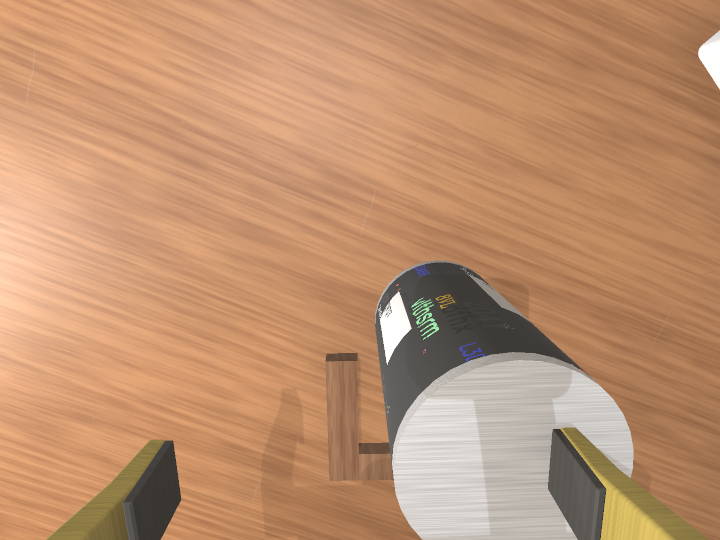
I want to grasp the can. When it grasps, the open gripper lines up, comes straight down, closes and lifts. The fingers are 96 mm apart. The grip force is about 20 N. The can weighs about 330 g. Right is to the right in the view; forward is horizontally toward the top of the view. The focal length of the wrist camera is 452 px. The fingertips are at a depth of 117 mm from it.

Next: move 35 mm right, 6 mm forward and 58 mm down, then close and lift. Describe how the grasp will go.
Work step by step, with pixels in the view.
Open fingertips: (327, 354) and (580, 347)
Their height above the table: 70 mm
Way in: clear.
The fingers overlap it by 52 mm from their tips.
Width at the pads: 64 mm
Once gripped, the pads press on it about 5° from head-on.
Weight: about 330 g
Center of mass: (462, 371), 13 mm horizontally from the middle of where it's gripped
The pads can hold that.
Answer: It's held firmly, and lifts cleanly.

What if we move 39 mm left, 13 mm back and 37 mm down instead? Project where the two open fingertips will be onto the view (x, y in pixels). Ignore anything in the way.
(109, 431) and (389, 423)

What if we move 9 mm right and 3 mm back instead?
(215, 478) and (583, 467)

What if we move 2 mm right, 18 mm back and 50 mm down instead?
(239, 424) and (494, 416)
